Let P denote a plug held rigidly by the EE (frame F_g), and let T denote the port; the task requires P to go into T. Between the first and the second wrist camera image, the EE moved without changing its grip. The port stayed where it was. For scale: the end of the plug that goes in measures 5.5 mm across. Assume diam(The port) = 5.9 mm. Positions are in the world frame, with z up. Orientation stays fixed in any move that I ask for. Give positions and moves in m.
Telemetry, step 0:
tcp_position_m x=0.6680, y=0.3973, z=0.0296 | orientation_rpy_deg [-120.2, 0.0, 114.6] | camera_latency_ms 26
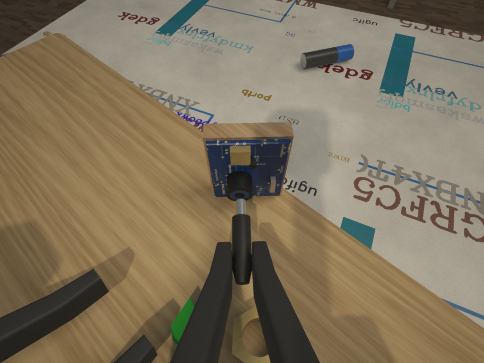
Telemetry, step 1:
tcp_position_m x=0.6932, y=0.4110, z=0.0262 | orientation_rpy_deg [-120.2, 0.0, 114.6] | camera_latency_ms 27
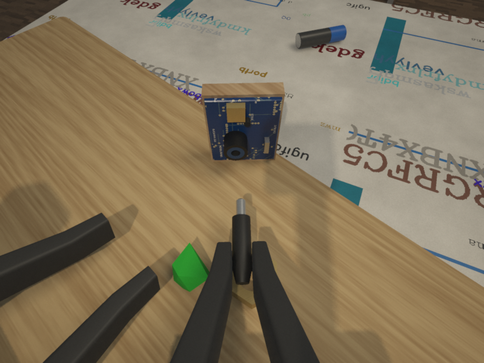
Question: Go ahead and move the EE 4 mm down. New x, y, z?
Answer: x=0.6932, y=0.4110, z=0.0222
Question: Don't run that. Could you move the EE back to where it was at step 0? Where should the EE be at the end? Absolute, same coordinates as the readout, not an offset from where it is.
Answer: x=0.6680, y=0.3973, z=0.0296
